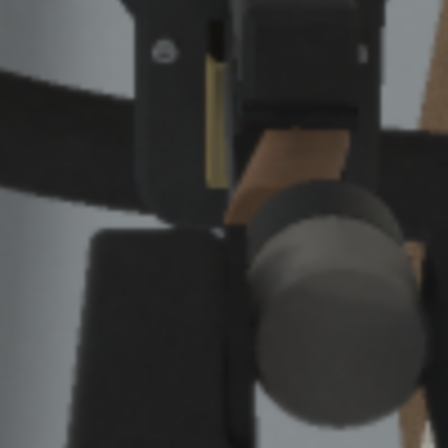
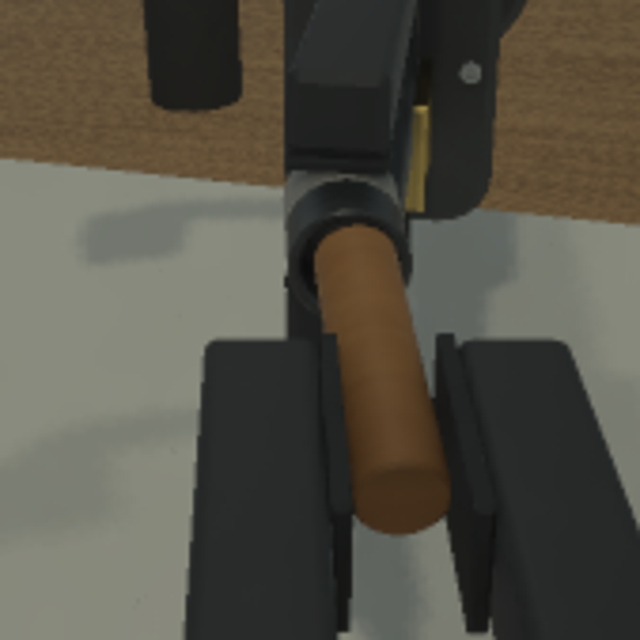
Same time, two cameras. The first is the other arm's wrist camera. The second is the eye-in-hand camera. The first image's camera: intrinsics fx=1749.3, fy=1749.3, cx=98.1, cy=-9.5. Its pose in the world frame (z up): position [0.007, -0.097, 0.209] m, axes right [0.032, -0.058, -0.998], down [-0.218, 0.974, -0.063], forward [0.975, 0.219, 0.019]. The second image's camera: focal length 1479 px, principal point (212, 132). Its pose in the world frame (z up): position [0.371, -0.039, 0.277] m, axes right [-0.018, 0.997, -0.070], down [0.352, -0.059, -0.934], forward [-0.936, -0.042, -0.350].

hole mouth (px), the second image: (350, 268)

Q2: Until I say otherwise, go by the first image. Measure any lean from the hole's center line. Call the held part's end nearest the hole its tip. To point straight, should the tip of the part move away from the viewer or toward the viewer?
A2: away

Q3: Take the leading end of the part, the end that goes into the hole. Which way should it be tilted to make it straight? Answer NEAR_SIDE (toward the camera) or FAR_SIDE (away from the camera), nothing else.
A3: FAR_SIDE
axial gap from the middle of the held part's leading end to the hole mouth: 7 mm
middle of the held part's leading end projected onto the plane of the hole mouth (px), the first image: (274, 254)
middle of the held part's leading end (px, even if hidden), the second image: (354, 257)
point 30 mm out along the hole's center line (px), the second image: (367, 381)
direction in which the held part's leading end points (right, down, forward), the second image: [-0.03, -0.51, 0.86]

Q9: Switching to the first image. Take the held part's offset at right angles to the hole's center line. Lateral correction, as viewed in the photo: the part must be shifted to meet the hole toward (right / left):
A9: Right

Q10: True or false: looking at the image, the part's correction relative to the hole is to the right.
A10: True
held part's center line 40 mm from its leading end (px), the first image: (306, 142)
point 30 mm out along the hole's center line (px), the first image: (305, 167)
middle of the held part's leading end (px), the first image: (272, 231)
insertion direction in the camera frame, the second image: [0.02, -0.37, 0.93]

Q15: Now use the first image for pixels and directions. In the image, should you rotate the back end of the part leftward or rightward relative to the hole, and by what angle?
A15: Leftward, 8°

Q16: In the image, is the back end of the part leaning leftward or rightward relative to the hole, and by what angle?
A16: Rightward, 8°
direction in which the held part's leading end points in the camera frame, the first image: [-0.21, 0.17, -0.96]
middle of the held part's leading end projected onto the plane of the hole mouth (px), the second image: (351, 235)
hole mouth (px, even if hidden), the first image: (322, 255)
